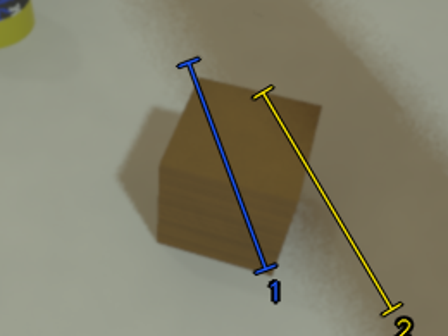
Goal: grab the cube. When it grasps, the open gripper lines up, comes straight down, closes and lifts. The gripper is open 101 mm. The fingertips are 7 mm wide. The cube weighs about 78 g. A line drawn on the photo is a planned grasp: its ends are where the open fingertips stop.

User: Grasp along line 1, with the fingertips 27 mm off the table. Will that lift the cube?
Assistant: Yes.
